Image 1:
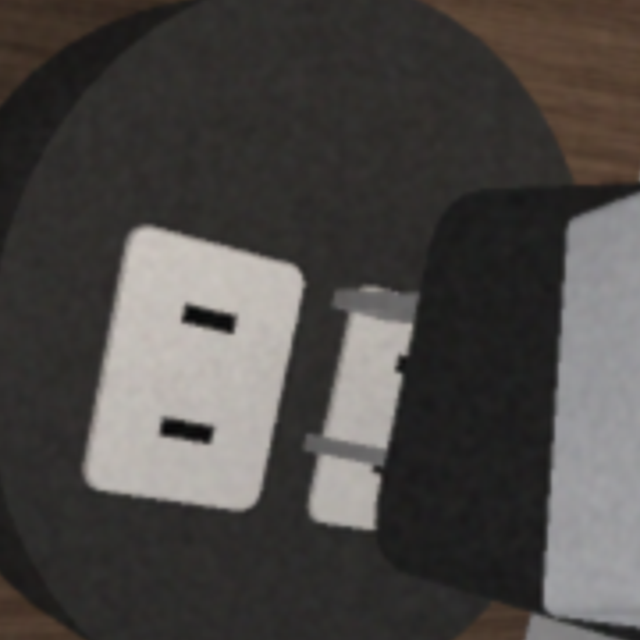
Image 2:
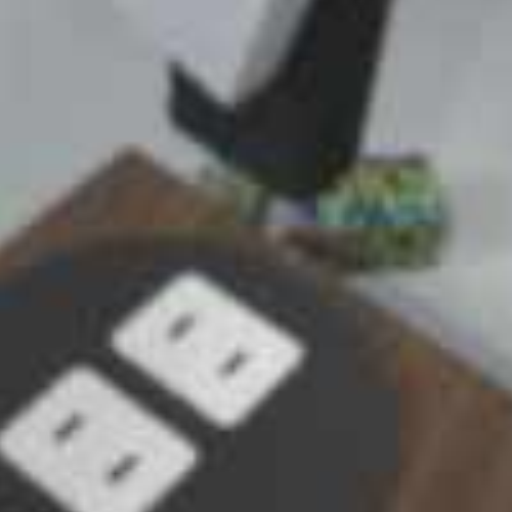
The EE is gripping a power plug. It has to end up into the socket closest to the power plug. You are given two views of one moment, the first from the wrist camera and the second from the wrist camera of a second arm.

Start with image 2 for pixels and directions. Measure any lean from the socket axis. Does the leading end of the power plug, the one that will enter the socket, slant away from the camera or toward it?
away

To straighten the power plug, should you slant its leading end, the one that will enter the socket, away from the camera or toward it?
toward

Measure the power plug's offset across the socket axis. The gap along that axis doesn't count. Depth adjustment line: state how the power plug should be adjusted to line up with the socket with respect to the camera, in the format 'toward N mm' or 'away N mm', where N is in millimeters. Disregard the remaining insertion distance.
toward 2.4 mm

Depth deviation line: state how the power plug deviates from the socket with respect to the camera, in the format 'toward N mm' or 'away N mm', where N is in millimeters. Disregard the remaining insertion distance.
away 2.4 mm

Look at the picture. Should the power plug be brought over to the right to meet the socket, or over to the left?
left

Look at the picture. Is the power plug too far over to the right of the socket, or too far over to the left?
right

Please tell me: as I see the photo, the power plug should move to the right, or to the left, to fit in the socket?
To the left
